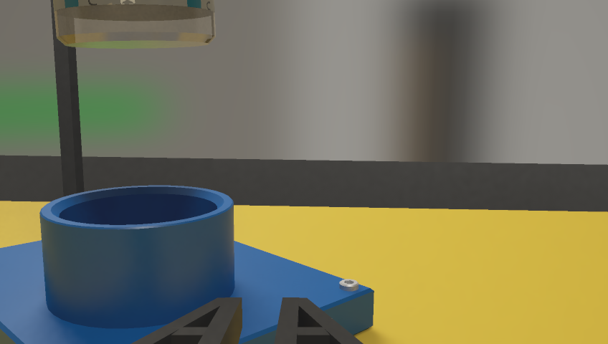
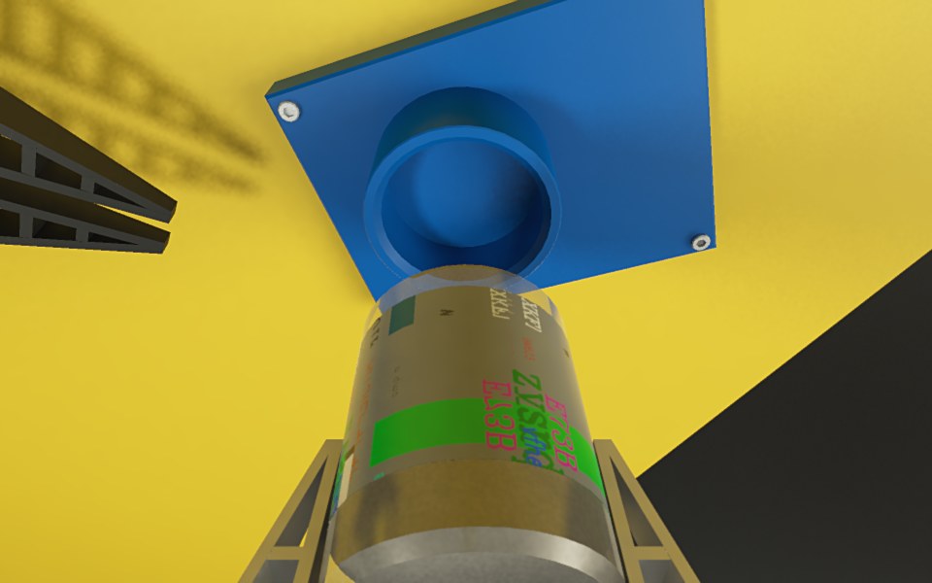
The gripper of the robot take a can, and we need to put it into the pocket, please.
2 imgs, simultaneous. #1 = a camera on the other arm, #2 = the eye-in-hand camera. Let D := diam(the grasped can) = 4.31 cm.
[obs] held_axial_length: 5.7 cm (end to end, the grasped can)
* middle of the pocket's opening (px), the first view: [140, 203]
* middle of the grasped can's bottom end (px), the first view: [139, 44]
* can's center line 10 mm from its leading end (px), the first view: [136, 8]
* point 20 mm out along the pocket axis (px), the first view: [137, 135]
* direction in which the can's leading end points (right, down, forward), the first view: [0.02, 0.99, 0.16]
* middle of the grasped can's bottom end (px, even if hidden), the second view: [464, 341]
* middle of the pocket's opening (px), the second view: [462, 221]
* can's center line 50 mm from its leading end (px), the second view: [470, 572]
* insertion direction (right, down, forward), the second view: [0.00, -0.64, 0.77]
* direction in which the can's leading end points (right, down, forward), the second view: [-0.03, -0.62, 0.79]
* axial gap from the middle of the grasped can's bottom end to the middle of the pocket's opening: 45.7 mm
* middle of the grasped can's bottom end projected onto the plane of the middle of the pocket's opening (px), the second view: [465, 226]
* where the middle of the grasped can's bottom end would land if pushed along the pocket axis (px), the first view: [145, 202]

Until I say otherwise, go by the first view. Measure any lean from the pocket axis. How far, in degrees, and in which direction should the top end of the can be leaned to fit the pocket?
2° to the right

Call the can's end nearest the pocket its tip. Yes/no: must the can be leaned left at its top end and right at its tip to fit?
no

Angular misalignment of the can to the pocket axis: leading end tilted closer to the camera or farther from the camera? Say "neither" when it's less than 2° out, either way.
neither

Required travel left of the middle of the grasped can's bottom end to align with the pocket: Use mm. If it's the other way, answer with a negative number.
1.4

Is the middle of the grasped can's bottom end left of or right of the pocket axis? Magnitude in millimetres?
right, 1.4 mm

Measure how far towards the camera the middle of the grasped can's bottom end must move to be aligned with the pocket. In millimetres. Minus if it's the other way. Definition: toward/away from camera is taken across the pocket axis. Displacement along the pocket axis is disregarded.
1.2

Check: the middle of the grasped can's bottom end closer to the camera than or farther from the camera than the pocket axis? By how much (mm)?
farther, 1.2 mm
